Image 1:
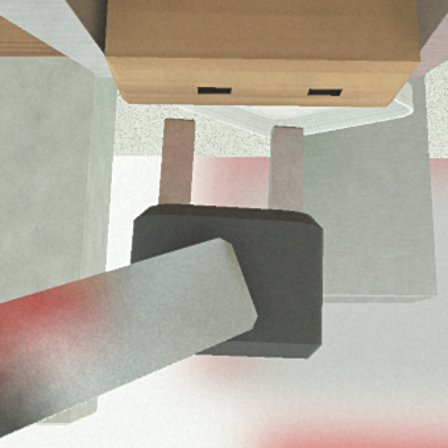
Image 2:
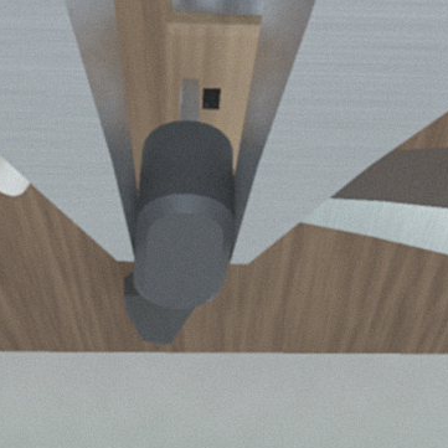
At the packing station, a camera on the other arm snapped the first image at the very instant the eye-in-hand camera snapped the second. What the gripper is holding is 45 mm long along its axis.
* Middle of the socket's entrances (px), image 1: [269, 91]
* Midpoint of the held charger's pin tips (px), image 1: [234, 124]
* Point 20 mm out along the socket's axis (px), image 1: [270, 190]
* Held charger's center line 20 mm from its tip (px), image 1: [229, 221]
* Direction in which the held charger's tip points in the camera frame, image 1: [0.04, -0.96, 0.29]
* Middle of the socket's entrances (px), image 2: [209, 132]
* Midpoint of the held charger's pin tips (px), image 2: [185, 124]
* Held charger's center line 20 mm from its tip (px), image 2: [183, 181]
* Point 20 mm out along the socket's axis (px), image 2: [208, 189]
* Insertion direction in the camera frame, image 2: [0.03, -0.84, 0.55]
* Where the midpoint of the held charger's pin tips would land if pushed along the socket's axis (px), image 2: [185, 110]
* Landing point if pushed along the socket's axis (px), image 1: [234, 100]

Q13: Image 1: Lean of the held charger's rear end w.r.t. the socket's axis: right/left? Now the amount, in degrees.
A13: Left, 2 deg

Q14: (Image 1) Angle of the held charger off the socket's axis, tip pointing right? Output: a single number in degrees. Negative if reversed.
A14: 2

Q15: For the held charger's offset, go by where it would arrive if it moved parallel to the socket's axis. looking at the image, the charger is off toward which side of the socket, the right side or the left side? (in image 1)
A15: the left side

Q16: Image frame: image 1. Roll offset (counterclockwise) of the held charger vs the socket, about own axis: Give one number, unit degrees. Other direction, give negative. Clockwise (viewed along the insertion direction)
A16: -4

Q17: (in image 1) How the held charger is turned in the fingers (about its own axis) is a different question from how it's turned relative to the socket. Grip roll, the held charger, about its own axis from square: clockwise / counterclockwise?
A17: Clockwise

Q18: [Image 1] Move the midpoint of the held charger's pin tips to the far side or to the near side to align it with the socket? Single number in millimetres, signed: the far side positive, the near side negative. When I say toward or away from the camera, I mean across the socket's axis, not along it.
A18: -6

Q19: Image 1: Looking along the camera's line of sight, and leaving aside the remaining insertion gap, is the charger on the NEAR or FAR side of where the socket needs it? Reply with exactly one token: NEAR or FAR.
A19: FAR
